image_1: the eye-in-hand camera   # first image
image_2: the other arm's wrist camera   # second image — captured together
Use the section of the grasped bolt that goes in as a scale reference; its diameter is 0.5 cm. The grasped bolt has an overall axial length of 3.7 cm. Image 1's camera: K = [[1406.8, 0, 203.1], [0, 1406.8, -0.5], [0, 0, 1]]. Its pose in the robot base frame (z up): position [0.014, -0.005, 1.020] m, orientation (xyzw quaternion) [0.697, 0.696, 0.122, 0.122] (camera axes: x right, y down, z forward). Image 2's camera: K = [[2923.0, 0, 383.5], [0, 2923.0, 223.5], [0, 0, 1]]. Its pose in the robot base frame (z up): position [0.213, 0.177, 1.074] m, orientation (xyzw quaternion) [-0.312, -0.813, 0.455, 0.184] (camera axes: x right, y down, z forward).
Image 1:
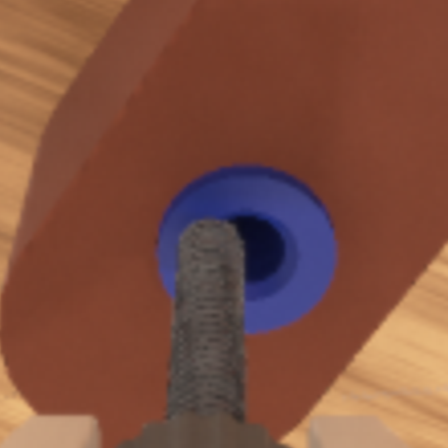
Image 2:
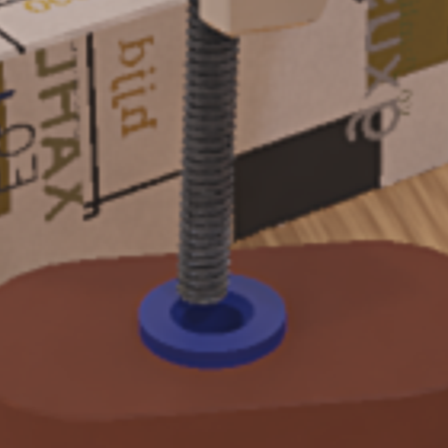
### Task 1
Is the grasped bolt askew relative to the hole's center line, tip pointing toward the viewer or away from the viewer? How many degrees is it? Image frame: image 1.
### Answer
Away, 5°
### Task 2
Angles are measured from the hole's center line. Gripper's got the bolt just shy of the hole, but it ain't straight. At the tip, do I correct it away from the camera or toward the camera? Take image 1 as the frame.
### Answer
Toward
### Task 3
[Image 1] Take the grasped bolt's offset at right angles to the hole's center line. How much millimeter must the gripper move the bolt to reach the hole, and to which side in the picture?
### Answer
3 mm to the right
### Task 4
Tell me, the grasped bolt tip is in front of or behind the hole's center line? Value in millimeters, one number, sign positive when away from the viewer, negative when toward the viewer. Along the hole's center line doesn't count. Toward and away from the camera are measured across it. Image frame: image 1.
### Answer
-1
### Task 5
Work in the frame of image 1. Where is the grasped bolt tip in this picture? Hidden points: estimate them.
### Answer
(210, 246)
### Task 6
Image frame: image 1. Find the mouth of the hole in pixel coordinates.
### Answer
(246, 256)
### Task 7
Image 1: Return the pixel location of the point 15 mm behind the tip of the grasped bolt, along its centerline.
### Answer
(208, 345)
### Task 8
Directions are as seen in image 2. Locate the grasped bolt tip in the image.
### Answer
(202, 292)
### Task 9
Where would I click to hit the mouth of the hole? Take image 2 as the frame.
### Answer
(212, 311)
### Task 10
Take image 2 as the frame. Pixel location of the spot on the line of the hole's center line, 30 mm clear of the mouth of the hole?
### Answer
(207, 24)
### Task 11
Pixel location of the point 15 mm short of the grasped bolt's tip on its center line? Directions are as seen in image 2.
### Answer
(208, 149)
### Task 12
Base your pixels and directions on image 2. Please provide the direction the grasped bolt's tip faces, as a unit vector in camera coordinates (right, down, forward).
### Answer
[-0.06, 0.89, 0.46]
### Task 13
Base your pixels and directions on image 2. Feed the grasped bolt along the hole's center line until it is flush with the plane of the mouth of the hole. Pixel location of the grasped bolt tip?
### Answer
(202, 295)
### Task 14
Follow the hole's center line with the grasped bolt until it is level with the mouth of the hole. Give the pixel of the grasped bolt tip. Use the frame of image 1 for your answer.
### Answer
(210, 244)
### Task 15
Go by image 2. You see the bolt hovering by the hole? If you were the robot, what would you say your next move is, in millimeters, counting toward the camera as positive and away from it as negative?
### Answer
+3 mm
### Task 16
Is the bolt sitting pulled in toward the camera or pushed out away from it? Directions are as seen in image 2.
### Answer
Pushed out away from the camera, 3 mm.
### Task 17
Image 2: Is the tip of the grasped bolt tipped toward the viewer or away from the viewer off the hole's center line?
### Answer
Toward
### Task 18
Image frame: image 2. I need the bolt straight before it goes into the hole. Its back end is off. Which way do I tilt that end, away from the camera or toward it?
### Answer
Toward the camera.
